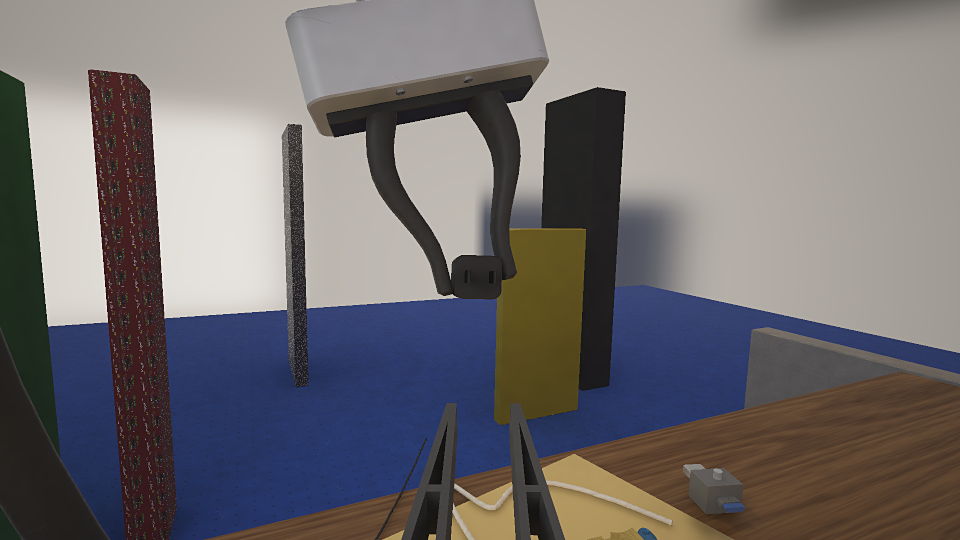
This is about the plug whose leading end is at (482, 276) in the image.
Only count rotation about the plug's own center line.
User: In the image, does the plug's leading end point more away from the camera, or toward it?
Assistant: toward

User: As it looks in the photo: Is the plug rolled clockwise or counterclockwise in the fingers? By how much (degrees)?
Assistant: 16 degrees clockwise
